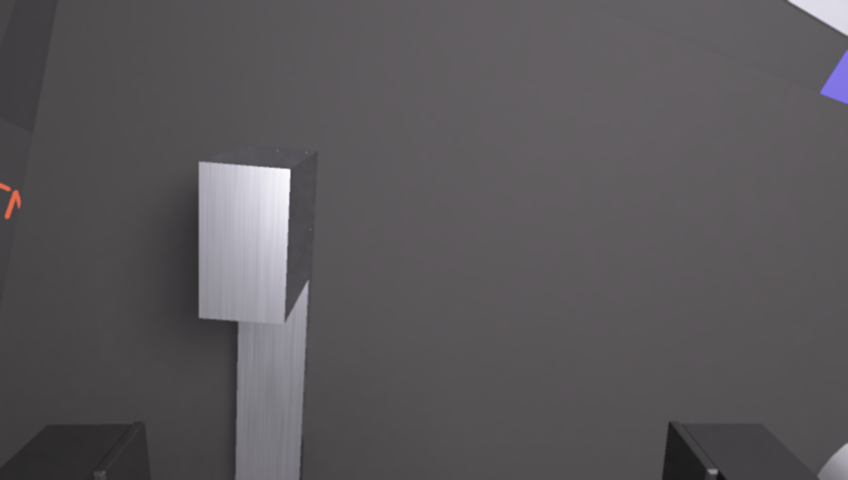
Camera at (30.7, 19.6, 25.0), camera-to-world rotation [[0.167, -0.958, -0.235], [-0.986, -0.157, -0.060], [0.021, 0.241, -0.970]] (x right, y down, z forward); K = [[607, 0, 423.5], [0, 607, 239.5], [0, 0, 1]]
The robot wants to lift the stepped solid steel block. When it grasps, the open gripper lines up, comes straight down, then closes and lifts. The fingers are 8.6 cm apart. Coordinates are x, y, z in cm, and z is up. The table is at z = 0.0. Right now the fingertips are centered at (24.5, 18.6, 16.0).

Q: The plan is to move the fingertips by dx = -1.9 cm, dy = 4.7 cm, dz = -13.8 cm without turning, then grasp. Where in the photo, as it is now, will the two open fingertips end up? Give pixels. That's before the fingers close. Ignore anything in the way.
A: (173, 283) and (393, 283)

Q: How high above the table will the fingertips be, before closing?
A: 2.2 cm

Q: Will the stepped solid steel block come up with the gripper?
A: Yes.

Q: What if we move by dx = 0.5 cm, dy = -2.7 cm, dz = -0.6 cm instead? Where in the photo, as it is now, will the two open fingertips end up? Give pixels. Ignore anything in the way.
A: (319, 448) and (795, 447)
